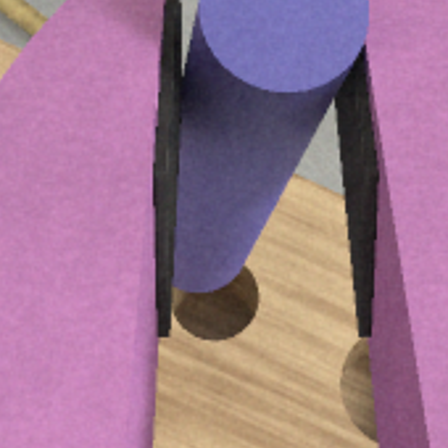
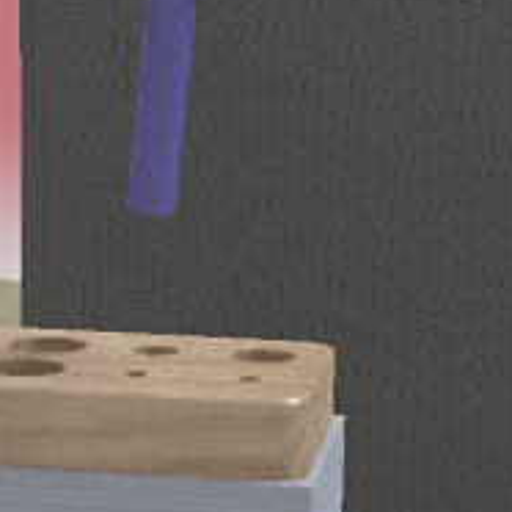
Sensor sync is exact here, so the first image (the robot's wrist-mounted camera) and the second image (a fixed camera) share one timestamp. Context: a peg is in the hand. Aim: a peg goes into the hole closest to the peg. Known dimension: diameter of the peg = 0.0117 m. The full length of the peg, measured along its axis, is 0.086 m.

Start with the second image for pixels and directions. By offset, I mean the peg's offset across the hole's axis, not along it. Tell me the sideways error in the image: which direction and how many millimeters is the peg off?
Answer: Left, 1.5 mm
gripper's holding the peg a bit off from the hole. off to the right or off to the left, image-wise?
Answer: to the left
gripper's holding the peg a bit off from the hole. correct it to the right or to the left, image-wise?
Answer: to the right
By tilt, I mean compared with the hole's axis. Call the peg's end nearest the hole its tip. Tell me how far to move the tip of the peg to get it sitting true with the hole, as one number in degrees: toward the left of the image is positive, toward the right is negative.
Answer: -5°
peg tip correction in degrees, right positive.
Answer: 5
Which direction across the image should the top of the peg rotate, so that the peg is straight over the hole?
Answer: Left
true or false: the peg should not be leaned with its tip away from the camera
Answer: true
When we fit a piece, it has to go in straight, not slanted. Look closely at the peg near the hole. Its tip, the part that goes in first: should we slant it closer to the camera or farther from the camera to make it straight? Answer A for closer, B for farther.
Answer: A
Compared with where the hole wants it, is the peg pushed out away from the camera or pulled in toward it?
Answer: Pulled in
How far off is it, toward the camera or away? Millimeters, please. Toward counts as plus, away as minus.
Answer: +3.4 mm
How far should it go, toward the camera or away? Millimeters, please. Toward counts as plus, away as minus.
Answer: -3.4 mm
